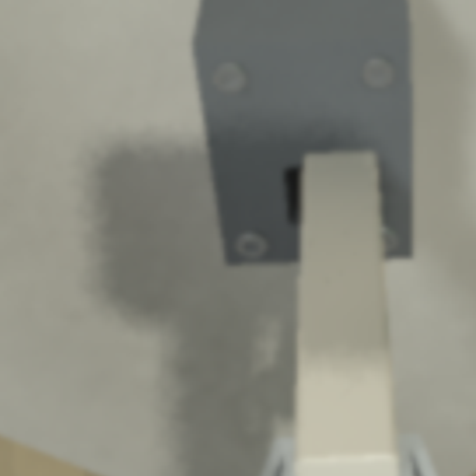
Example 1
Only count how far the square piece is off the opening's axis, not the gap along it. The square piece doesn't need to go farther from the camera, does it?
Yes, it does.

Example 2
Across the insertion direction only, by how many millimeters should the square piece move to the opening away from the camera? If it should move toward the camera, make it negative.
+3.2 mm

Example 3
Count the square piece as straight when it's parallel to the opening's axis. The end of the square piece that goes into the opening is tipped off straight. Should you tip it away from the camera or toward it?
toward

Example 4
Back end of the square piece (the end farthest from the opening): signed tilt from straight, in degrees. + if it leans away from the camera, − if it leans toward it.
-6°

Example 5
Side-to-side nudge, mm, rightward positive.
-3.5 mm
